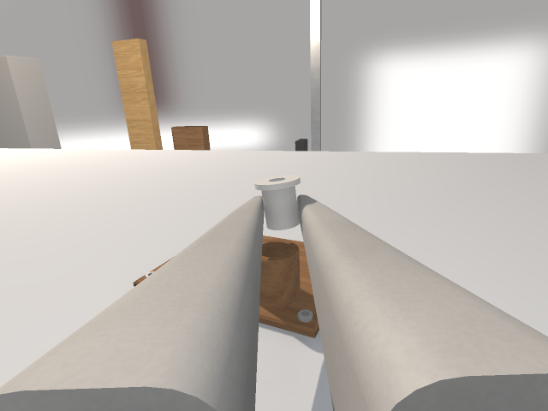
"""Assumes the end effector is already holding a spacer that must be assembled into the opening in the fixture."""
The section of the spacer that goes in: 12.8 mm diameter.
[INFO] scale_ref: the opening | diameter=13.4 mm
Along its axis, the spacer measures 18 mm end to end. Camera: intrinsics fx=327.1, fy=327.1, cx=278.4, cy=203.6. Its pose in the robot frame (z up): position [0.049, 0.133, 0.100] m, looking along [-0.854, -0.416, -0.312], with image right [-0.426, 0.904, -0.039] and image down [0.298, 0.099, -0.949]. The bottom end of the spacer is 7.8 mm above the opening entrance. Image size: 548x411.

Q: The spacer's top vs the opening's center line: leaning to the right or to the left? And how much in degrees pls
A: 5° left
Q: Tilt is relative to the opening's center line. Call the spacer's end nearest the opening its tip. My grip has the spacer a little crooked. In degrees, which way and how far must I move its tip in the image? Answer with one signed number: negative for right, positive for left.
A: 5°
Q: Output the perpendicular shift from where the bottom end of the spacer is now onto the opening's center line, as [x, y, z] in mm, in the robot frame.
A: [6.3, -1.1, 0.0]
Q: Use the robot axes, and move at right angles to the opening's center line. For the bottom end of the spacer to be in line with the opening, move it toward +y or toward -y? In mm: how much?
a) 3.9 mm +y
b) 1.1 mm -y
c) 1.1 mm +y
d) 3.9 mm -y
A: b
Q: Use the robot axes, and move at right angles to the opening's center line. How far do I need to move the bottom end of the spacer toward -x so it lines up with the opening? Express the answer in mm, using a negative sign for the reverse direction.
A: -6.3
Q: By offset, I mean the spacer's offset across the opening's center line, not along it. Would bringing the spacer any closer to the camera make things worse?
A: No
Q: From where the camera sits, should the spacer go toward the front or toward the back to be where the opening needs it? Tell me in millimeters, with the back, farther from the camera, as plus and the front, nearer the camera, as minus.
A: -5.1 mm
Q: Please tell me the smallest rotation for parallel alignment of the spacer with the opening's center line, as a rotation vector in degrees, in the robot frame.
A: [-7, 1, 0]
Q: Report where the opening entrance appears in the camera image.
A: [274, 249]
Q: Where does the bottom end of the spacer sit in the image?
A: [283, 224]
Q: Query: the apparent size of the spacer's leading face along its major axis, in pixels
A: 33
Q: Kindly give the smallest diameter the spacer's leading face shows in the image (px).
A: 10
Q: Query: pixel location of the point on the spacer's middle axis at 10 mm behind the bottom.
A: [279, 199]
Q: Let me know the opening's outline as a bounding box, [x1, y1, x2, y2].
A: [256, 241, 292, 257]
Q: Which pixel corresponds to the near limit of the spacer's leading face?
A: [283, 229]
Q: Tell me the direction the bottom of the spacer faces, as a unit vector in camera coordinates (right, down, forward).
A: [0.13, 0.96, 0.25]
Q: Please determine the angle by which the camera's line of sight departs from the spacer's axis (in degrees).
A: 72
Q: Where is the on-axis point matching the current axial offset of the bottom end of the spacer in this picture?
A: [273, 230]
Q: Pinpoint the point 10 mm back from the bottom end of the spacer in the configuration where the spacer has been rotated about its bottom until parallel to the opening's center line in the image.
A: [282, 199]
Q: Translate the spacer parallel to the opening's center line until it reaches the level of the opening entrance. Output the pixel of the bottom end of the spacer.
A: [283, 243]
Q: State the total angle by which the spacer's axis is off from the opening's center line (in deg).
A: 7
